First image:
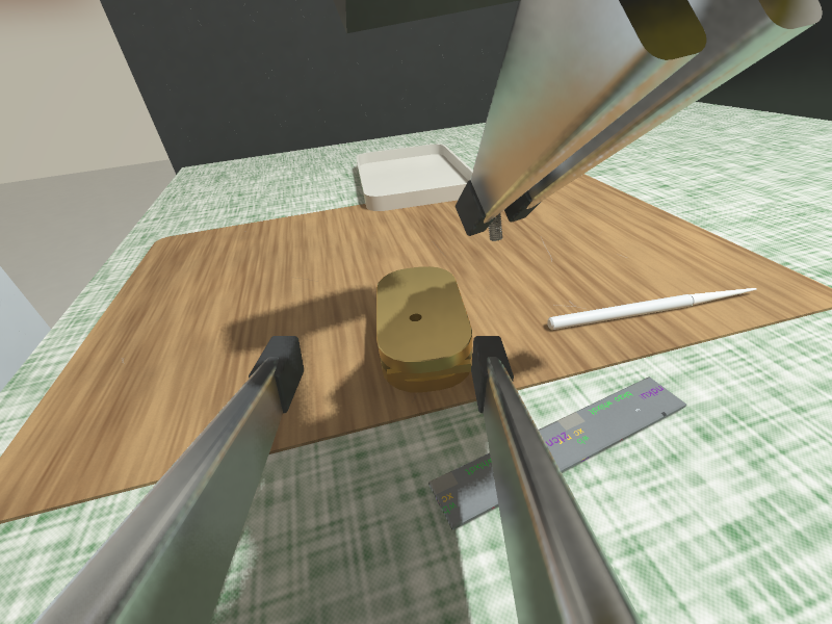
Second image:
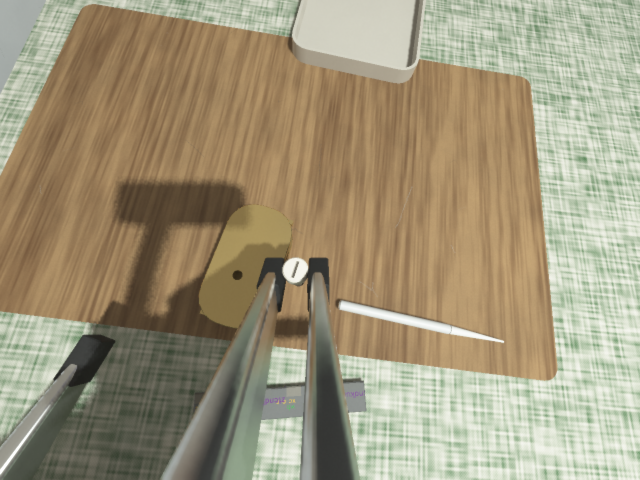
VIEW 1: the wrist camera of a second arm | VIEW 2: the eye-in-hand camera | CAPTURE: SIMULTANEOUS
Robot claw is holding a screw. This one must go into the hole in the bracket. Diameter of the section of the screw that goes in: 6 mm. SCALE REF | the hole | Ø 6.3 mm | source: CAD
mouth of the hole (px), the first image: (415, 317)
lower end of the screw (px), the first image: (496, 238)
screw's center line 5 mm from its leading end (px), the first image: (495, 228)
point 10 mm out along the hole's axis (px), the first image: (413, 300)
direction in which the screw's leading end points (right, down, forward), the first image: [0.19, 0.84, 0.51]
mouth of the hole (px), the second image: (237, 275)
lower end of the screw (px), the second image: (298, 281)
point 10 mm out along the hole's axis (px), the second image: (233, 272)
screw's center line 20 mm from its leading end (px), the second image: (295, 271)
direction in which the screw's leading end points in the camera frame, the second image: [0.00, 0.36, 0.93]
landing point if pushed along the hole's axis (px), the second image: (298, 287)
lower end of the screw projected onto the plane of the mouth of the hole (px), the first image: (493, 303)
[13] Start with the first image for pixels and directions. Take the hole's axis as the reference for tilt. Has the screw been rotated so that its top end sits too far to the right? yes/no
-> no
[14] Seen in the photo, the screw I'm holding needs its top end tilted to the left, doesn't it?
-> No
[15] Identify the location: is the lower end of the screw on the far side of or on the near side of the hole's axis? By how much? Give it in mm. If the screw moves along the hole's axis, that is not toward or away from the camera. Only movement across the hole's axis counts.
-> far side, 9.6 mm
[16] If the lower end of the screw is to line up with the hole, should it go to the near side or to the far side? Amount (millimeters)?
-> near side, 9.6 mm
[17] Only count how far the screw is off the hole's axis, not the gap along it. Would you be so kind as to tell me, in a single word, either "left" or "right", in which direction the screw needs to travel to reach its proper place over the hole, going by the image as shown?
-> left
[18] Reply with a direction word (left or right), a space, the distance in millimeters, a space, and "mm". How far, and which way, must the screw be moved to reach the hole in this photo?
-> left 38.5 mm
